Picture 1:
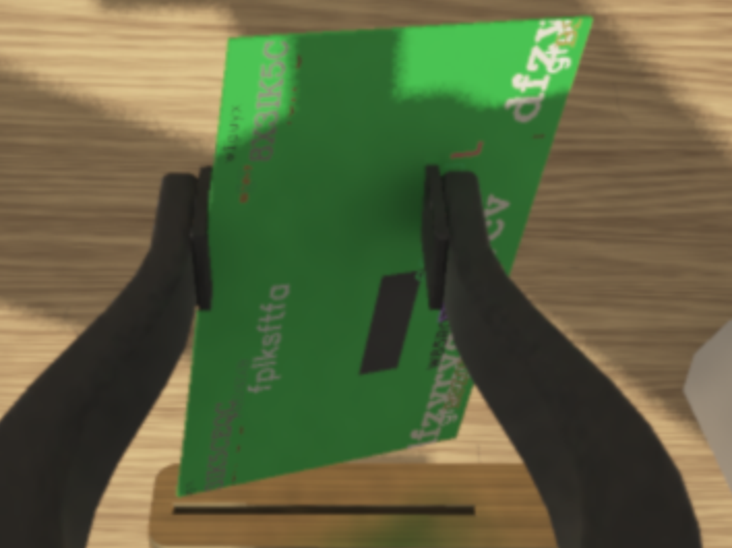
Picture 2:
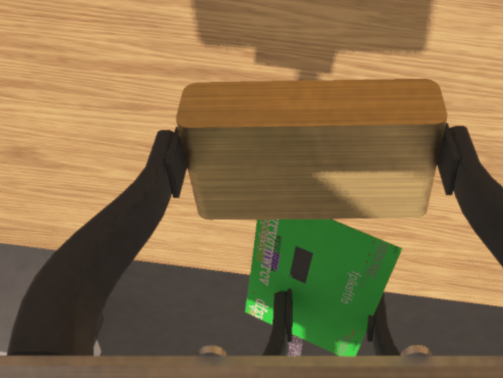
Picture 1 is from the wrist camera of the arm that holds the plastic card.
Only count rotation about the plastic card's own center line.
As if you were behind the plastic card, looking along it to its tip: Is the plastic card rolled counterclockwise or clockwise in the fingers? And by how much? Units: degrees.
counterclockwise, 23 degrees
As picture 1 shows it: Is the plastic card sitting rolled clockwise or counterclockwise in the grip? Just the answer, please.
counterclockwise
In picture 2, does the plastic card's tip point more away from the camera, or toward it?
toward
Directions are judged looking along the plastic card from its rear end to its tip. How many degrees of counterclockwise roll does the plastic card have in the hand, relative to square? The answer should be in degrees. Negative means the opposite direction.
23
